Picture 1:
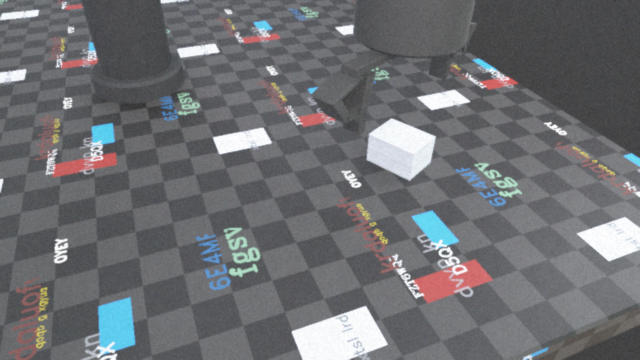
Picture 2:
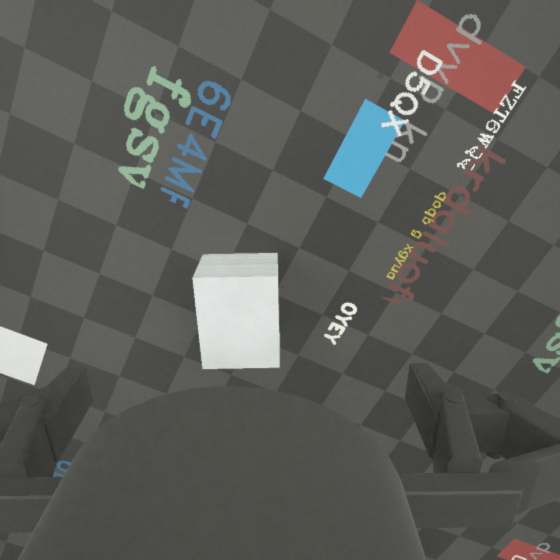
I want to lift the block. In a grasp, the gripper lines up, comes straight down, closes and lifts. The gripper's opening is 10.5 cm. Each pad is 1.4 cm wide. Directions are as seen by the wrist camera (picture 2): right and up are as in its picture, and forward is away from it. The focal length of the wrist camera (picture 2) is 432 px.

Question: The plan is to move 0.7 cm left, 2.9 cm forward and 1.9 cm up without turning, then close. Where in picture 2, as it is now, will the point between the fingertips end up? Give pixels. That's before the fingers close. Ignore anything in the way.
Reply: [236, 316]

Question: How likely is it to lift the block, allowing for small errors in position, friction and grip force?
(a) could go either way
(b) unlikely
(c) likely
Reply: a
